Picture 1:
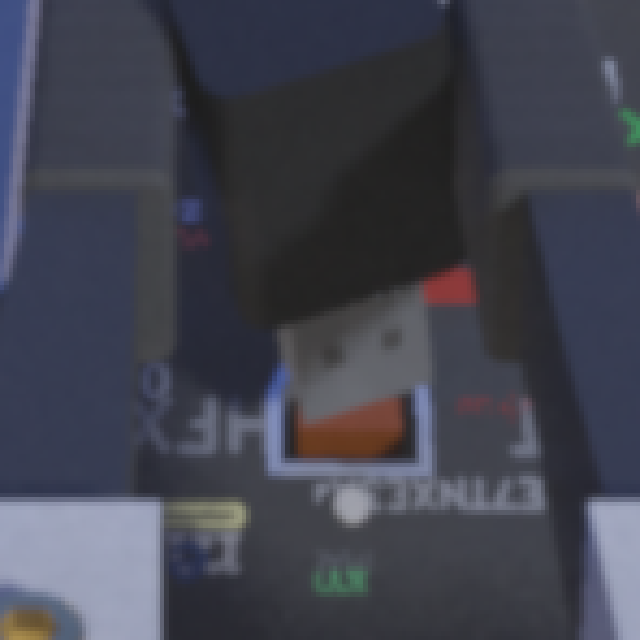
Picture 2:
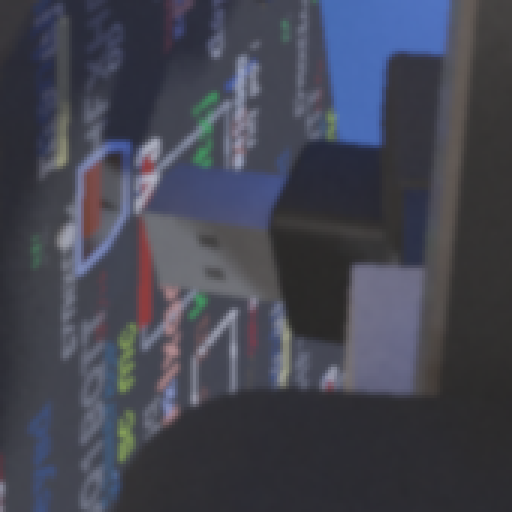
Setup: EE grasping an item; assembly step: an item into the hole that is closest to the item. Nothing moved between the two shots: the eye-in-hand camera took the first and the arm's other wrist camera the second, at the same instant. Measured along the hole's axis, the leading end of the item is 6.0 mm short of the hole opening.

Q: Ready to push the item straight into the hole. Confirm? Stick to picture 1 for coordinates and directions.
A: No. Tilt the item's back end 5° right, pivoting on its leading end. Twist it 18° clockwise, as seen from its back end. Then guide it straight in.
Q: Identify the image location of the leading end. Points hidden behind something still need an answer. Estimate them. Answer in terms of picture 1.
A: (350,354)
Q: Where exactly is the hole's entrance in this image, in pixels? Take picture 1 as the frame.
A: (349,406)
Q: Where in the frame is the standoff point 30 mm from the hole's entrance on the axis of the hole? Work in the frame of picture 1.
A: (347,89)
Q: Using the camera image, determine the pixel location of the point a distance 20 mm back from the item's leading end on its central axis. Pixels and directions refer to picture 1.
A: (321,141)
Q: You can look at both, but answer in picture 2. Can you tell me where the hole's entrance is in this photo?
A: (103,199)
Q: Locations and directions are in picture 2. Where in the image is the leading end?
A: (165,217)
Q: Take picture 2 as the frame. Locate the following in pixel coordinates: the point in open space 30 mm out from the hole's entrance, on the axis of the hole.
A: (441,274)
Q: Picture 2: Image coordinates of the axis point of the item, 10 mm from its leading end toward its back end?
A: (276,232)
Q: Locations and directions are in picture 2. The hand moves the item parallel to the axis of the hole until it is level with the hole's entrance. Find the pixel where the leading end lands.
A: (100,203)
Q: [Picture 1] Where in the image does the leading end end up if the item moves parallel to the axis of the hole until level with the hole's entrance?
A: (350,412)
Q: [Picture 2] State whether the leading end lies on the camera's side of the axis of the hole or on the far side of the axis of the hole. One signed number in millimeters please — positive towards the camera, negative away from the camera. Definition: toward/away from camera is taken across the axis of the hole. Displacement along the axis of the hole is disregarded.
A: 0.3
